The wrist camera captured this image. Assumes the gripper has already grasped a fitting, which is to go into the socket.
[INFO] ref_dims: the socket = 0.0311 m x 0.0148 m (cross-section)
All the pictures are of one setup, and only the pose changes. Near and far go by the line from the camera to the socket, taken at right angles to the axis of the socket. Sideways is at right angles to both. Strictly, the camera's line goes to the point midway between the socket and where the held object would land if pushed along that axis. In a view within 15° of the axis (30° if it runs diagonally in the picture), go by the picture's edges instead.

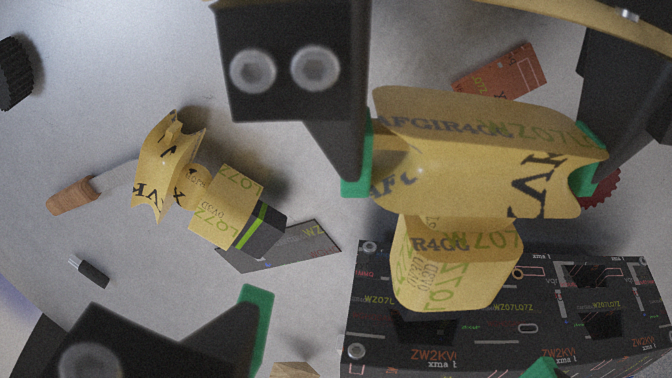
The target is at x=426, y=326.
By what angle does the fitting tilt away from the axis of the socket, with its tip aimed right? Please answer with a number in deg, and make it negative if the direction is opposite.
-0.6
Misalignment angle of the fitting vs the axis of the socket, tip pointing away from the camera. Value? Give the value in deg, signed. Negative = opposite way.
-5.4
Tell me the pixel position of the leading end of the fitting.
x=428, y=305
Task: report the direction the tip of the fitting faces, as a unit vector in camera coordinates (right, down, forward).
[-0.05, 0.80, 0.60]
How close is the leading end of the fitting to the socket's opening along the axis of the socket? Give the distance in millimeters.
17.1 mm

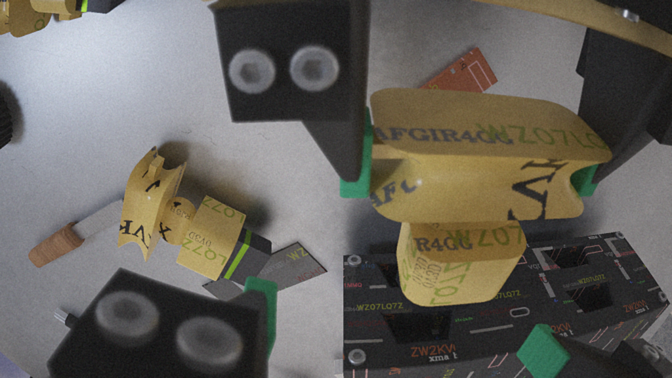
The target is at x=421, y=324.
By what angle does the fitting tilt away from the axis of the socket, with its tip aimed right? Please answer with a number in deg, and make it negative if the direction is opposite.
-4.7
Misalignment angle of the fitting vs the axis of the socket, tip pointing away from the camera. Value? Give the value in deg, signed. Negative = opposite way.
5.0
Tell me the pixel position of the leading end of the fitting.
x=436, y=295
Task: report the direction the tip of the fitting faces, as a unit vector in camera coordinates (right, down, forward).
[0.01, 0.76, 0.65]
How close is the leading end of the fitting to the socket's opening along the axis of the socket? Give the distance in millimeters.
20.3 mm

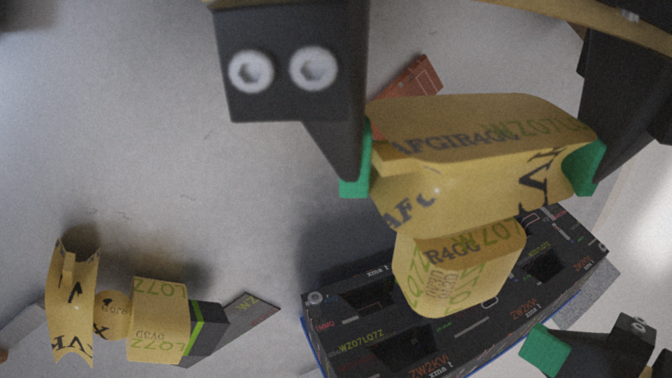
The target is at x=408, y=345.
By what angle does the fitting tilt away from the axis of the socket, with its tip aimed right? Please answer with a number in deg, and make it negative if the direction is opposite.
1.1
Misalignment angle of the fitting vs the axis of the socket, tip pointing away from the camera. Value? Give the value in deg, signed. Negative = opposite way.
-2.2
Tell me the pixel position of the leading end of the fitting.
x=435, y=303
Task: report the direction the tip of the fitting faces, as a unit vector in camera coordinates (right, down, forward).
[0.01, 0.80, 0.60]
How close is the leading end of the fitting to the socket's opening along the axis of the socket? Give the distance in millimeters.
26.7 mm

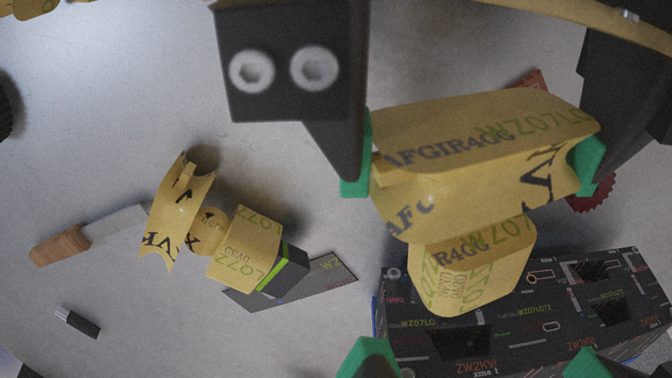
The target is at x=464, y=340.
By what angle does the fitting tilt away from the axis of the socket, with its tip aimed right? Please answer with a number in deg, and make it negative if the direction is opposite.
4.9
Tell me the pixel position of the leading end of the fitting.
x=454, y=301
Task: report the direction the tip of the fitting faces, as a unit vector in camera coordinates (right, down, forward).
[0.12, 0.79, 0.60]
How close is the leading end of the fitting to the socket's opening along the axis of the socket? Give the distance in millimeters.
24.9 mm

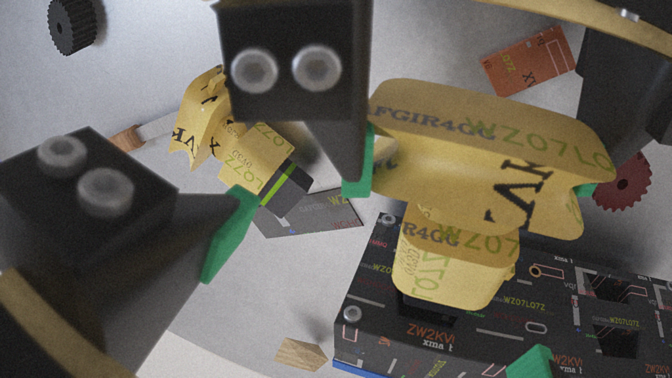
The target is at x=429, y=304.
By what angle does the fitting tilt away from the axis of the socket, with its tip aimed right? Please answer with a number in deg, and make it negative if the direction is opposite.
0.2
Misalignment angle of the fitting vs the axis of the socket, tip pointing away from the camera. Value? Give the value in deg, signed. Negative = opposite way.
0.3
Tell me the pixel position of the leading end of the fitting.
x=434, y=295
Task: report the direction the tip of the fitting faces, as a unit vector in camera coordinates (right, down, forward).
[0.01, 0.76, 0.65]
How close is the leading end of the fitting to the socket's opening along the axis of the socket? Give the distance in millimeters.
7.2 mm
